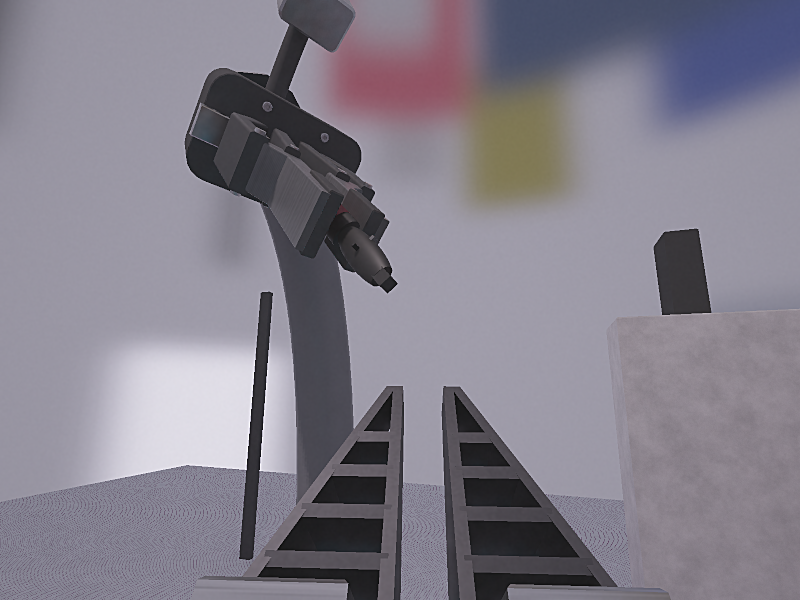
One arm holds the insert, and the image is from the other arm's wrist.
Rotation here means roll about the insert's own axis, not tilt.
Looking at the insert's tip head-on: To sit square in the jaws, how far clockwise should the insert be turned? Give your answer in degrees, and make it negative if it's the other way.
-21.3
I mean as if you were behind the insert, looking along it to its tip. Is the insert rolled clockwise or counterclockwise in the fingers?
counterclockwise
